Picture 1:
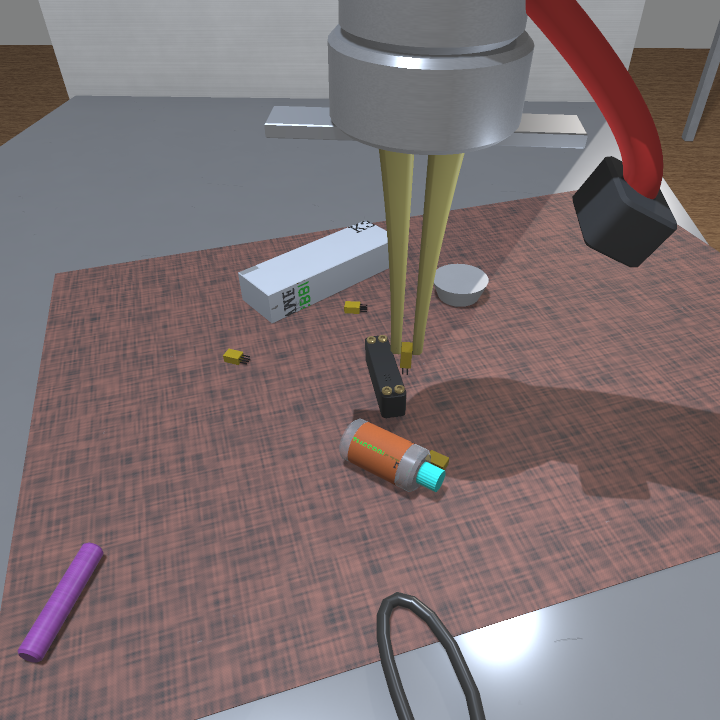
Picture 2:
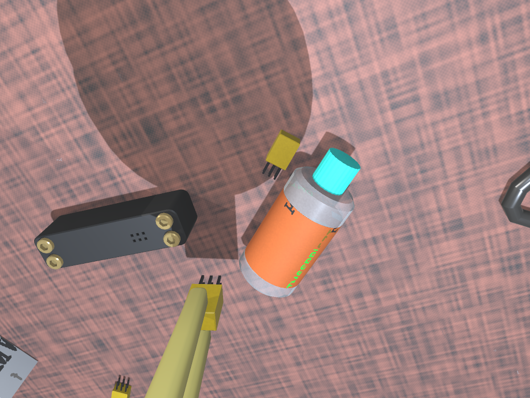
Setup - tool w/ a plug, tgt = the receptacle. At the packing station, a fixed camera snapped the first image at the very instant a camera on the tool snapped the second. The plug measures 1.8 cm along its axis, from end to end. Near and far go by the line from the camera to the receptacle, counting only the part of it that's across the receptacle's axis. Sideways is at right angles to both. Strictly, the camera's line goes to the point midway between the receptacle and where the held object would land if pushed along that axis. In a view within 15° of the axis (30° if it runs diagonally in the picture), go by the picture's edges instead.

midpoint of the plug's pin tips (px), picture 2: [211, 279]
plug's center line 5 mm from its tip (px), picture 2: [208, 290]
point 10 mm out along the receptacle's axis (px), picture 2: [129, 250]
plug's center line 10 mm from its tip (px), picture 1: [405, 358]
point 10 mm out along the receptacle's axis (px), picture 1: [387, 365]

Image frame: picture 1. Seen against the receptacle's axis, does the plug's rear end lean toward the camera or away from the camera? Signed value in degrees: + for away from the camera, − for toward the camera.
-2

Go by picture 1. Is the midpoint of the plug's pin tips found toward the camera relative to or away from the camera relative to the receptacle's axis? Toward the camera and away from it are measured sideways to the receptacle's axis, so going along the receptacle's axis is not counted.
toward

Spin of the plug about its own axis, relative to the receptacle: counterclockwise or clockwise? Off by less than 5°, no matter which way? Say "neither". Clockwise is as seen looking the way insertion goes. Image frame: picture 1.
clockwise

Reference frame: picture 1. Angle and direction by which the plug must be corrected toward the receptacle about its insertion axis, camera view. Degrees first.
14° counterclockwise
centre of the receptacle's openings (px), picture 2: [138, 237]
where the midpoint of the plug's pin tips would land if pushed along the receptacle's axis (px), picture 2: [233, 215]
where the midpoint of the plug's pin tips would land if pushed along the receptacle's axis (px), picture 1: [402, 420]

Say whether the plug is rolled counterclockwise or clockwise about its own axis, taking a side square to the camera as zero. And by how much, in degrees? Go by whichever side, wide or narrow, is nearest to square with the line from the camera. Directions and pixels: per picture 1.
Can't tell exactly from this view: probably between 24° clockwise and 15° counterclockwise. A closer look or another angle would help.
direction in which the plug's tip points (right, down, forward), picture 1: [-0.01, 0.75, 0.67]

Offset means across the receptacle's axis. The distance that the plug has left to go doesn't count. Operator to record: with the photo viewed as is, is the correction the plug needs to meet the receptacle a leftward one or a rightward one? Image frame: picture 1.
Leftward

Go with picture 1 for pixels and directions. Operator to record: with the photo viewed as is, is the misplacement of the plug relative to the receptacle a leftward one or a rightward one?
Rightward
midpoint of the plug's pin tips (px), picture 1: [404, 371]
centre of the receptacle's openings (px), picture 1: [387, 377]
